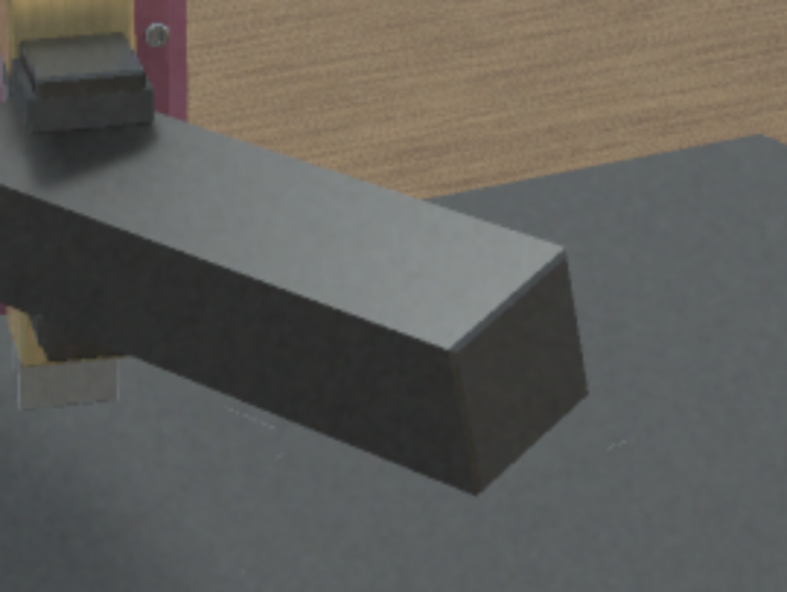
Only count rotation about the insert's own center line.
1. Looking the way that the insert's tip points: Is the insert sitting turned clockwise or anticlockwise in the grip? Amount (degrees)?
15.3° clockwise

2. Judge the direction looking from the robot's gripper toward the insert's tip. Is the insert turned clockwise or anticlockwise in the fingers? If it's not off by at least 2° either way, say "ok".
clockwise

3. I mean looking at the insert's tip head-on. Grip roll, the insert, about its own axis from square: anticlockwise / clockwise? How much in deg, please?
15.3° anticlockwise

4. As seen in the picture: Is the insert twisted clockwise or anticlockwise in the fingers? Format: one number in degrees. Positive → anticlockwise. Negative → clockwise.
15.3
